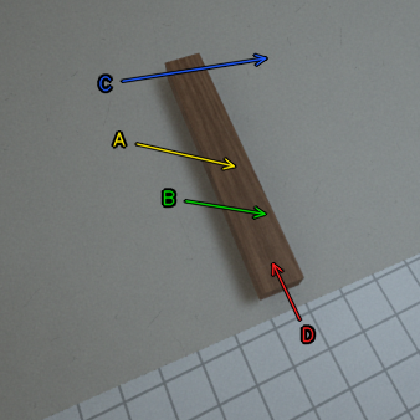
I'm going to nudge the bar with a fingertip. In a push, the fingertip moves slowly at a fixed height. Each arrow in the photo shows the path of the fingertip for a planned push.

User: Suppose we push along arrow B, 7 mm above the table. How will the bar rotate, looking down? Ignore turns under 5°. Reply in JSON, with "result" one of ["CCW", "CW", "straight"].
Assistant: {"result": "CCW"}
